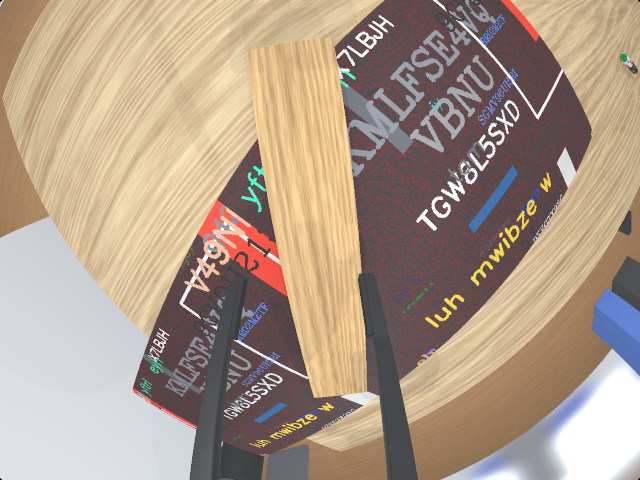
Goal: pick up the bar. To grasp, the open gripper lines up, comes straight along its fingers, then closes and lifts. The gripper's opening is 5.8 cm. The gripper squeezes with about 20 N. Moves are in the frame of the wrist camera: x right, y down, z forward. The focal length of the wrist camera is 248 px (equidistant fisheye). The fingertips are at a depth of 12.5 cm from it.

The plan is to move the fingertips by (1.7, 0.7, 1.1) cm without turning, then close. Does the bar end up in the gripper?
No.

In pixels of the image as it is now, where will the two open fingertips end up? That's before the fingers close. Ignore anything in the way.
(281, 290) and (384, 285)

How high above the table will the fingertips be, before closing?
2.2 cm

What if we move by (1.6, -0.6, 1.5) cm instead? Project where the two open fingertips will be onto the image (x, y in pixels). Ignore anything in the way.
(279, 265) and (380, 261)

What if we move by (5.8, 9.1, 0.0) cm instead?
(350, 420) and (437, 406)
